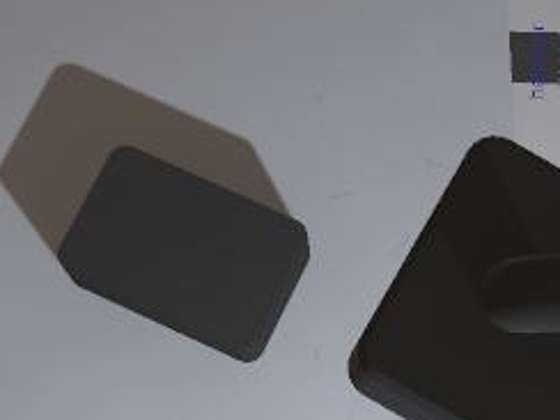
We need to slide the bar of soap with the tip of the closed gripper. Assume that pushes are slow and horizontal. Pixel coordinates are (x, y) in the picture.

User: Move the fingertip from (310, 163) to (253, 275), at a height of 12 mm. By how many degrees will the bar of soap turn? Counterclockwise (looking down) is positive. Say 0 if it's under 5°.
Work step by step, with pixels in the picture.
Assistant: In the picture, it goes mostly down.
The center of mass is at (186, 254).
The push's line passes right of the center of mass.
Pushing down, right of the center of mass, turns it clockwise.
Answer: -29
